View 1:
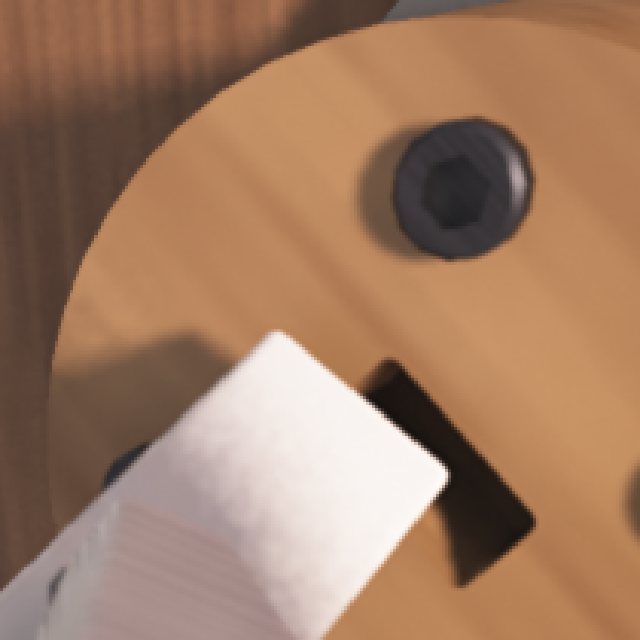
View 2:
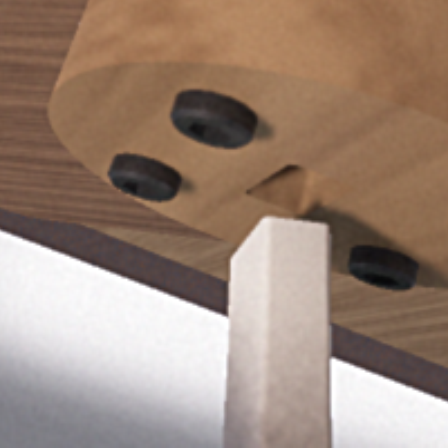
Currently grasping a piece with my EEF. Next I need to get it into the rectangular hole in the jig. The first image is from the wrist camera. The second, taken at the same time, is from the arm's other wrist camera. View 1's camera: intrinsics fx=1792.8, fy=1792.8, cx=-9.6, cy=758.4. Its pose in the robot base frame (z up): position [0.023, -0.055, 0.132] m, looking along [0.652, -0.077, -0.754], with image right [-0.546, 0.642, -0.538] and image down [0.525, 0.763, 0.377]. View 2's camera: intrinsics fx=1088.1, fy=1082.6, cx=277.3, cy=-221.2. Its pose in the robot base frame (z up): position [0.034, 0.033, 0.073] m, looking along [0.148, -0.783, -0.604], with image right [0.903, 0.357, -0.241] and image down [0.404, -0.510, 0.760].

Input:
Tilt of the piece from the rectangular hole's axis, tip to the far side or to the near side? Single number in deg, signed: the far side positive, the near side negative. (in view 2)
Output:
+4

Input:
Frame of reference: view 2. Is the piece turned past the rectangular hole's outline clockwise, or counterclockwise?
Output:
counterclockwise

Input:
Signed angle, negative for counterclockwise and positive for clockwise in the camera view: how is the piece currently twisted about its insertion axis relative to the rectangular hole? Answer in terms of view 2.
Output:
-5°

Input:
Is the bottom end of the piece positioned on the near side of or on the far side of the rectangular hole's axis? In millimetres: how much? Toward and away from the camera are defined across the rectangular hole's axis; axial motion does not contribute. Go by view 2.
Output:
far side, 4.5 mm
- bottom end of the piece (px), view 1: (331, 437)
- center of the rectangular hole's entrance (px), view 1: (424, 474)
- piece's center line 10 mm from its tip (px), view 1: (246, 532)
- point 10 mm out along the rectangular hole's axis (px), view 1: (351, 527)
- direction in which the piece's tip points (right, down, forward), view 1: [0.53, -0.57, 0.63]
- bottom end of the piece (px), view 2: (278, 243)
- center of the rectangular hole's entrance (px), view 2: (297, 190)
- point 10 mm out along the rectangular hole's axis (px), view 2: (269, 312)
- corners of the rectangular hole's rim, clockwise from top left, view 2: (242, 193), (291, 162), (357, 188), (303, 216)
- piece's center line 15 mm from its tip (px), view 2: (275, 438)
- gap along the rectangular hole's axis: 3.5 mm
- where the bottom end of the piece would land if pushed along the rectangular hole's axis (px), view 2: (288, 204)
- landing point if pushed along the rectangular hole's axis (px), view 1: (357, 422)

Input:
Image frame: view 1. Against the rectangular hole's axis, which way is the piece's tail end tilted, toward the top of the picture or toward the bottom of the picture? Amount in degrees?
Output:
down, 13°

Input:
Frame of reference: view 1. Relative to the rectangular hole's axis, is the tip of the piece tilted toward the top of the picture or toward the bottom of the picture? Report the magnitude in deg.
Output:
up, 13°
